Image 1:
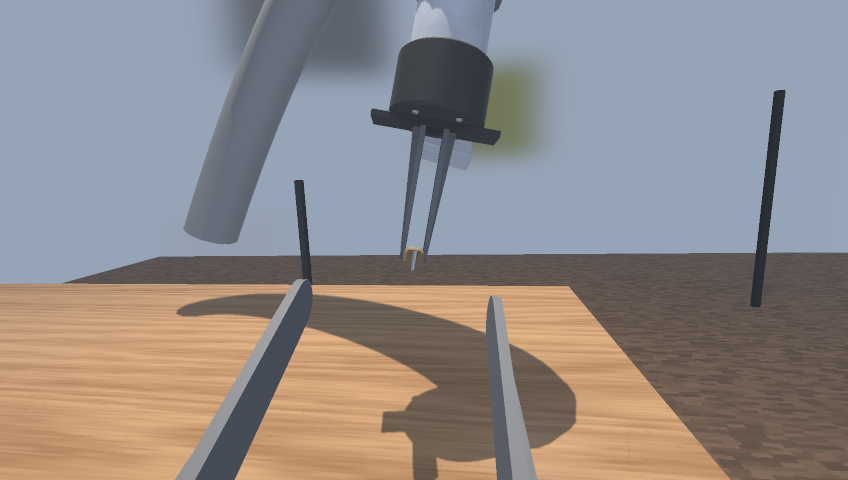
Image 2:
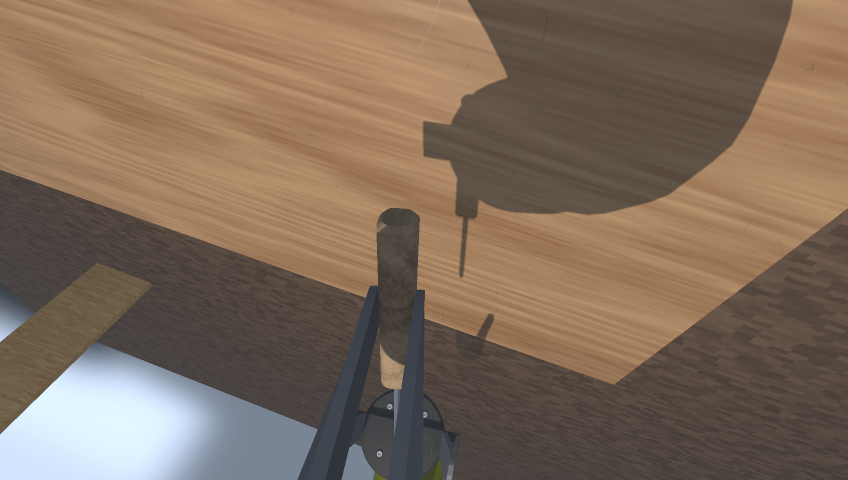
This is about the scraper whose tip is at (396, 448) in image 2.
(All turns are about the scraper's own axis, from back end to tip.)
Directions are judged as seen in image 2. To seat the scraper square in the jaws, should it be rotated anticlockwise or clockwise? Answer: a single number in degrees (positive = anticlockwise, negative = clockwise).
0
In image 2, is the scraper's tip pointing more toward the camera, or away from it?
away
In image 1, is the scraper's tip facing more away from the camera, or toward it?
toward
